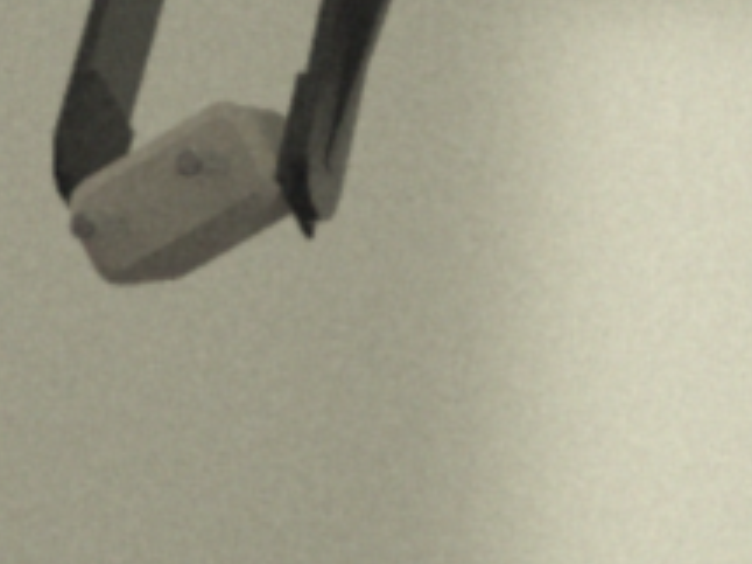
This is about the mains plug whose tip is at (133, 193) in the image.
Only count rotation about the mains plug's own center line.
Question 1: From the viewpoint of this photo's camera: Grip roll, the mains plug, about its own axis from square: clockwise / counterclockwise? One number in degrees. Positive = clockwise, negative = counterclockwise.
-31
